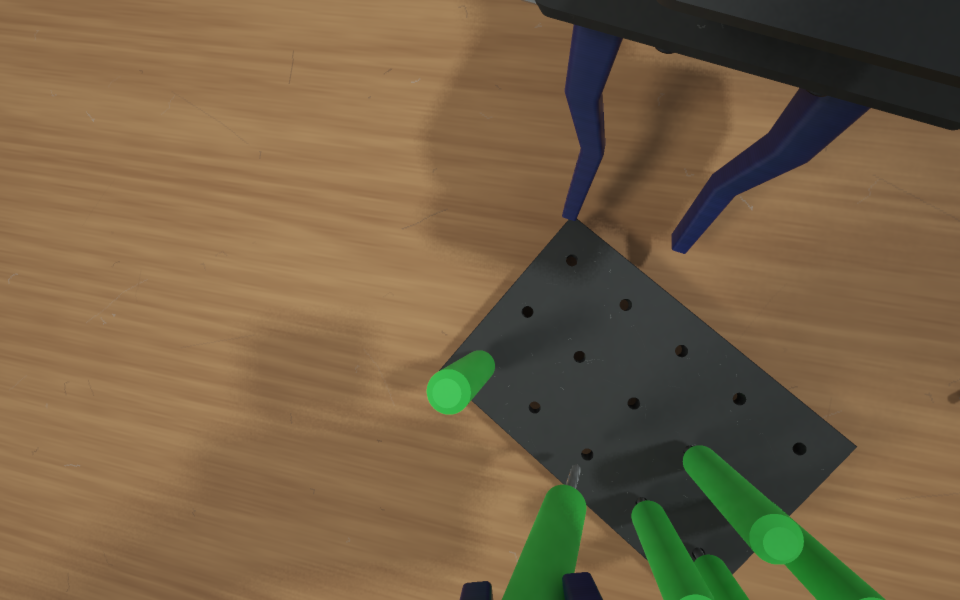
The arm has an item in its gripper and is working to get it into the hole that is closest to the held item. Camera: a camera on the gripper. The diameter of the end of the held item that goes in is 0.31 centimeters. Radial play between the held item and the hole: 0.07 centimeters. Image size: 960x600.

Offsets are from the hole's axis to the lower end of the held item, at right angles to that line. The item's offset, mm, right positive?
-4.2 mm
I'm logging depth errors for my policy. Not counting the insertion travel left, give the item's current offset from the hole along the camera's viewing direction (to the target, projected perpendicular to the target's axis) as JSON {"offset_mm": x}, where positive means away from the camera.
{"offset_mm": -2.7}
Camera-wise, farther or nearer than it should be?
Nearer
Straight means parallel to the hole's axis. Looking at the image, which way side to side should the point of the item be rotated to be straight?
Left
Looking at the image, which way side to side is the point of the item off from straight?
Right
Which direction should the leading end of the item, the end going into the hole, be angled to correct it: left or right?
left
